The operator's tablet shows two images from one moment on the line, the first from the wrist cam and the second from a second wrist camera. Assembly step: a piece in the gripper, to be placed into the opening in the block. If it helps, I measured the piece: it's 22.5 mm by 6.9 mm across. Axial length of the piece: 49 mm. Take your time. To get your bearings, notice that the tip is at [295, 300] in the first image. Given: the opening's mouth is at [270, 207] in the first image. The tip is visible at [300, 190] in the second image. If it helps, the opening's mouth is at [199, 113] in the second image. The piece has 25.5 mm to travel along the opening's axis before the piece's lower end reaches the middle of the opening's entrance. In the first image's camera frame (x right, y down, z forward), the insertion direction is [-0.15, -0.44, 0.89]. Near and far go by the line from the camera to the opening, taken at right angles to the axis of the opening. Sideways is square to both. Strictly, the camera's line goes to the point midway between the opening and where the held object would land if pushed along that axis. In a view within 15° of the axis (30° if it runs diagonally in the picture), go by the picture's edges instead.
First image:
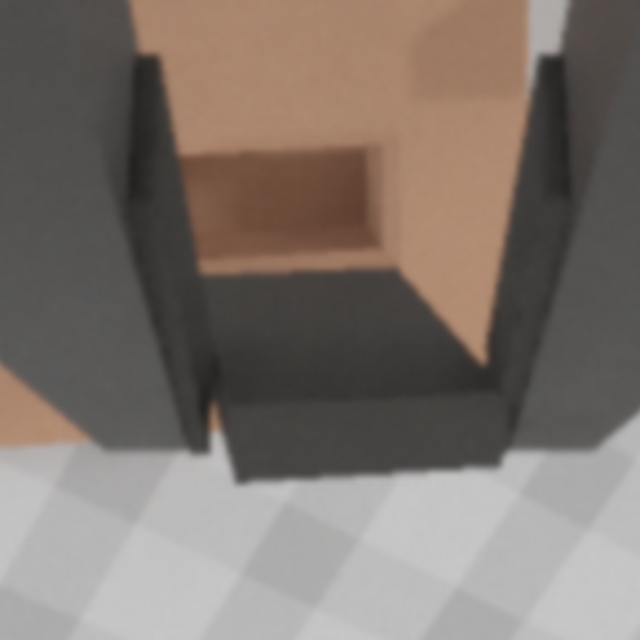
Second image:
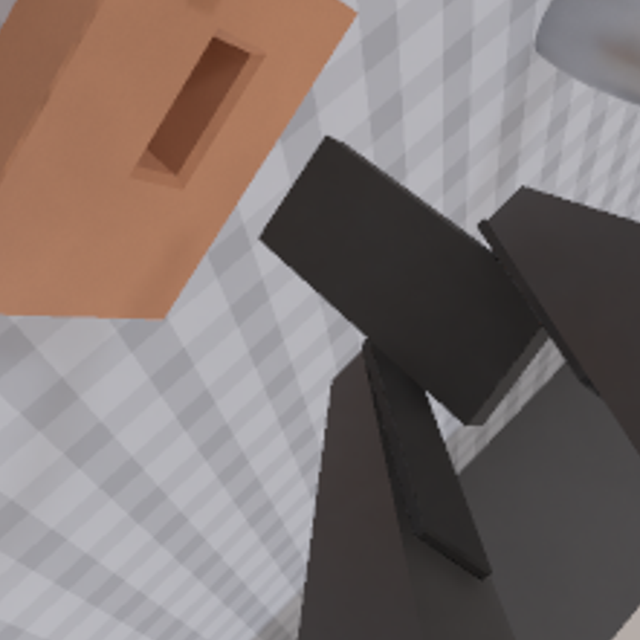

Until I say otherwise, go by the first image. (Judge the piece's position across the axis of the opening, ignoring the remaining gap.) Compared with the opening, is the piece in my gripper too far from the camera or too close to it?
It's too far from the camera.

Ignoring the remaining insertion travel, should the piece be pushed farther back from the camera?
No.

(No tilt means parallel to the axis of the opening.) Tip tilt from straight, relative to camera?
3.1° away from the camera.

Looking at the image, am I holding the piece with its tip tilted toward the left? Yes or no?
Yes

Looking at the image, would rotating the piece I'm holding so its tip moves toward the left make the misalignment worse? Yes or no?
Yes

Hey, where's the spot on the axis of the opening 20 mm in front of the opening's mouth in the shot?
[289, 248]

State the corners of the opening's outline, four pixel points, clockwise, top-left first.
[148, 159], [385, 146], [386, 252], [157, 267]

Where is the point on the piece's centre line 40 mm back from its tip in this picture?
[352, 405]

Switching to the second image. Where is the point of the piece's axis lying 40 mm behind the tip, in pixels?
[471, 328]

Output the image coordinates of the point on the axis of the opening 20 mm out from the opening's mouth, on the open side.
[268, 169]

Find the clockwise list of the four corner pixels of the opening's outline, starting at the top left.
[218, 39], [257, 58], [182, 181], [139, 170]

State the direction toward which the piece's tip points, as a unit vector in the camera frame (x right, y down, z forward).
[-0.61, -0.53, 0.59]

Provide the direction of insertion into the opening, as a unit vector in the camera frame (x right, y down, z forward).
[-0.64, -0.54, 0.54]

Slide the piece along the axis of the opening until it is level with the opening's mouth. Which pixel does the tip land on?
[212, 119]

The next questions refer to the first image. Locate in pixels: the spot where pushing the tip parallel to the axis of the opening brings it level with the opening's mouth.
[270, 242]

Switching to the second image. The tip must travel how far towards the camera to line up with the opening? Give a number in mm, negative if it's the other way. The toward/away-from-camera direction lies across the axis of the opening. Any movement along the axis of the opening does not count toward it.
+4
